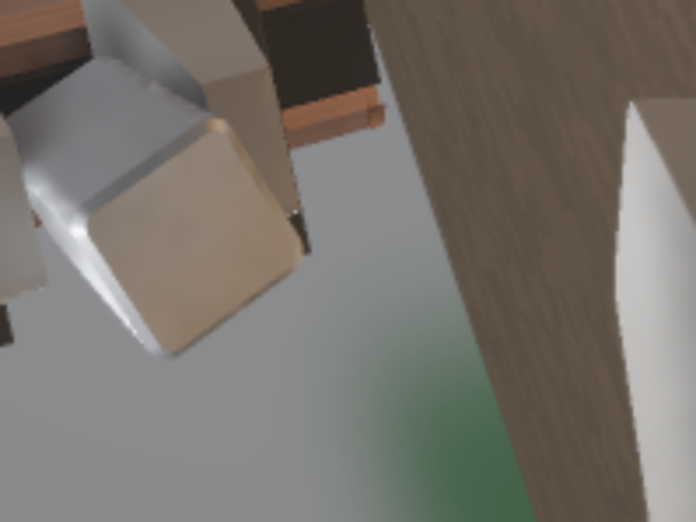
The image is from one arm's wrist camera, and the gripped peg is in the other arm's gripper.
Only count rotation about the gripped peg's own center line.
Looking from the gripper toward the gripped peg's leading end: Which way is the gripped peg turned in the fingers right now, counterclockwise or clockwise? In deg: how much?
20° clockwise
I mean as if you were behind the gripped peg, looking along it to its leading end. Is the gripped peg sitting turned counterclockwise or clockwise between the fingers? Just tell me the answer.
Clockwise
